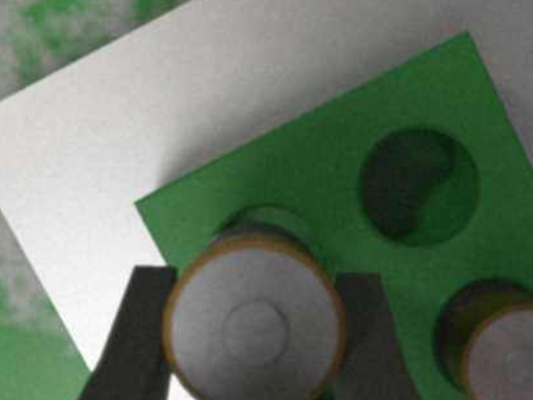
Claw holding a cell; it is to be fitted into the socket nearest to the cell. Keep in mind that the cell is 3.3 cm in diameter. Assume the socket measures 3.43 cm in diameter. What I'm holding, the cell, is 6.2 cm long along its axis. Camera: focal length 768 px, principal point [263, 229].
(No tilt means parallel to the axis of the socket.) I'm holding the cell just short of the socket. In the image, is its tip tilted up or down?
Down

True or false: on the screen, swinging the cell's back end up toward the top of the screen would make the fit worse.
True

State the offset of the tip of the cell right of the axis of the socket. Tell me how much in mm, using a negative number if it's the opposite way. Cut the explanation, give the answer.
-3.1

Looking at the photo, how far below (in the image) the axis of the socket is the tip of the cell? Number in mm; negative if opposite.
0.4
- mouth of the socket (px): [267, 267]
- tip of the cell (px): [256, 285]
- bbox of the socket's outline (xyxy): [208, 208, 327, 324]
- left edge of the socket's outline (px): [208, 267]
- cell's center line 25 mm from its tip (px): [255, 300]
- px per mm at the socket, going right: 3.5
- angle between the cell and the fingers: 31 deg
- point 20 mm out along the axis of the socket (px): [268, 280]
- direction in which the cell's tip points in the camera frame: [0.00, -0.06, 1.00]

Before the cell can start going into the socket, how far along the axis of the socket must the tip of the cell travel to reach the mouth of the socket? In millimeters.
Unclear when looking along the axis: about 5 to 28 mm. A look from the side would settle it.
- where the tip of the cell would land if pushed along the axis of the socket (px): [257, 268]
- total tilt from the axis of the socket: 4 deg
